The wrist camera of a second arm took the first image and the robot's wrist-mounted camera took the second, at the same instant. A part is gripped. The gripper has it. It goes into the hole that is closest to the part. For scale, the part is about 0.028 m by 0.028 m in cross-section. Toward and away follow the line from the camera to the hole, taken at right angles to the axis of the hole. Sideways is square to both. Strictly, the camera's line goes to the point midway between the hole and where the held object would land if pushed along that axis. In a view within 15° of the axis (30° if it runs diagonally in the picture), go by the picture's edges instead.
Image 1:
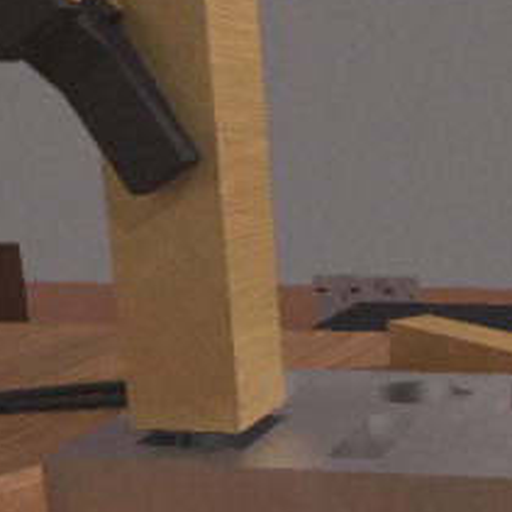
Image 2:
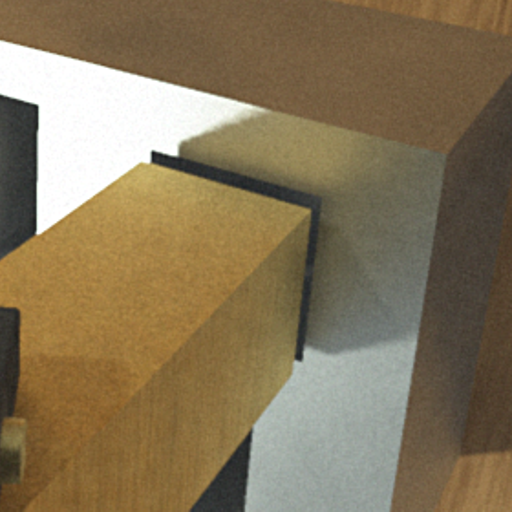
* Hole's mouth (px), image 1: (213, 429)
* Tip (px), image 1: (211, 417)
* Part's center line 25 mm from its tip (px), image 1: (202, 318)
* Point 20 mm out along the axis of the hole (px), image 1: (206, 351)
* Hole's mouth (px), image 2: (225, 255)
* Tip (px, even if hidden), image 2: (218, 264)
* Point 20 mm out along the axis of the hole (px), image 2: (164, 314)
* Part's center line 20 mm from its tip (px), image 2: (155, 326)
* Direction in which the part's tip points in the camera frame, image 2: [0.50, -0.29, 0.82]
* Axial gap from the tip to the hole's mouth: 3.2 mm
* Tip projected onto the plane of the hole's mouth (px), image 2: (227, 255)
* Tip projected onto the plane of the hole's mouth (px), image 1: (212, 429)
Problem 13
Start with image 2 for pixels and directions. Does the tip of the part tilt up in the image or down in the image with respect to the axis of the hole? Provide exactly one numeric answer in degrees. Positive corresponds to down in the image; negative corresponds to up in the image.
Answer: 0.0
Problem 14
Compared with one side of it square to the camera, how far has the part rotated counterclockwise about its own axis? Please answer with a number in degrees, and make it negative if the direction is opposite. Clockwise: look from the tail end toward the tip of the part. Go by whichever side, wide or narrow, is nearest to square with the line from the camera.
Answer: 34.4
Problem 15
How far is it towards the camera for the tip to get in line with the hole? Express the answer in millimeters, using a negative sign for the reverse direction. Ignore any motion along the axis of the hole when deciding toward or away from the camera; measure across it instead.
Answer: -0.1
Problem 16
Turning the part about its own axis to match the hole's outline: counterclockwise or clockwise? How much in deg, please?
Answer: 0.0°
